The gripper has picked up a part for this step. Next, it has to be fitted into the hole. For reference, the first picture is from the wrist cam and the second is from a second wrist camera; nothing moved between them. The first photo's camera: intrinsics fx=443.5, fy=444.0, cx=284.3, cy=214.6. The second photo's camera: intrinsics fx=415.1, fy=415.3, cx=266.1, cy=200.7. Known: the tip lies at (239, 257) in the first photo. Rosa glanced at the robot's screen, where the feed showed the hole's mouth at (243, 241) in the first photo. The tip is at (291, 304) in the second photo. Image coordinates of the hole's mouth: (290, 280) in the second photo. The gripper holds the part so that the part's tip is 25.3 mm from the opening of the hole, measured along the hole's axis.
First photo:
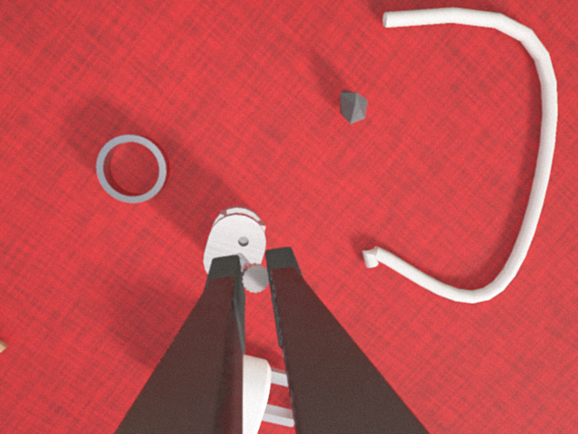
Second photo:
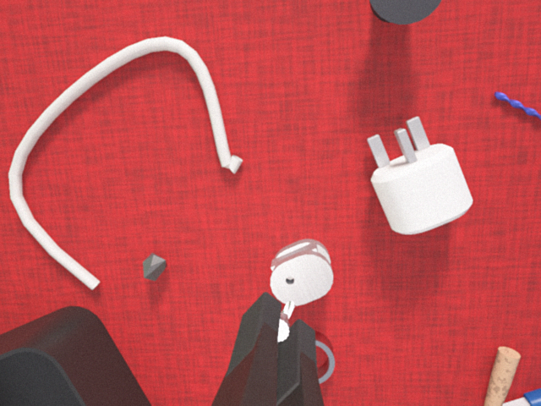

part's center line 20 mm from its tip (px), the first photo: (249, 270)
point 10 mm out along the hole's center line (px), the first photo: (243, 247)
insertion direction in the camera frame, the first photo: [-0.08, -0.18, 0.98]
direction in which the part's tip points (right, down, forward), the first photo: [-0.29, -0.15, 0.95]
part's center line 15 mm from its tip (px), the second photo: (285, 315)
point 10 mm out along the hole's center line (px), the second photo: (289, 288)
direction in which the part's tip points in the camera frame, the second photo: [0.24, -0.10, 0.97]
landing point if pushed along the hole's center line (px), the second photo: (292, 282)
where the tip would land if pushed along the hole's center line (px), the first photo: (239, 241)
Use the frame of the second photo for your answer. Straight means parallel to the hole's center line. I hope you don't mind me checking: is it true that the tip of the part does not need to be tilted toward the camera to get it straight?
No
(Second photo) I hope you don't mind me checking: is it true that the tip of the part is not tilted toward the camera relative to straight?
Yes
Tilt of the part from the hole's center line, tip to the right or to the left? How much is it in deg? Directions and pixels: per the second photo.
9 deg right
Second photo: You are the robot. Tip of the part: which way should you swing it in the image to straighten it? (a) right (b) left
b
